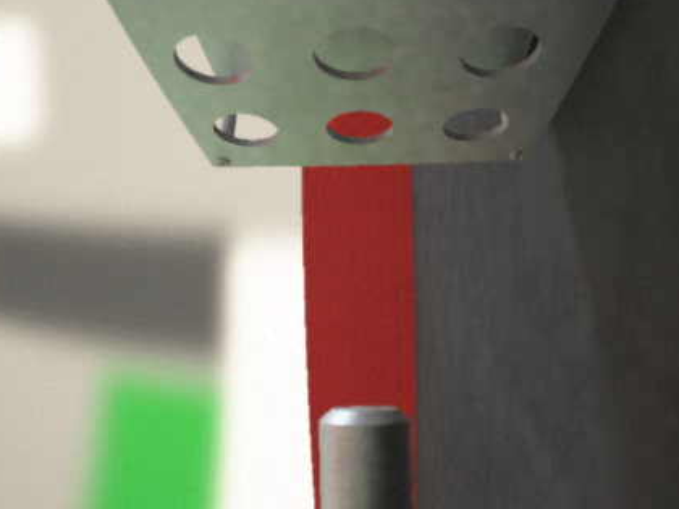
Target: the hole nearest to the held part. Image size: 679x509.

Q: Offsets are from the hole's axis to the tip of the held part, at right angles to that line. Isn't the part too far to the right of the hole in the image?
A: Yes
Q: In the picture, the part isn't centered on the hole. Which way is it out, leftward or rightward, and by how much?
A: Rightward, 0.9 mm
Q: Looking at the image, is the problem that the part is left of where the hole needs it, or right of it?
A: It's right of it.
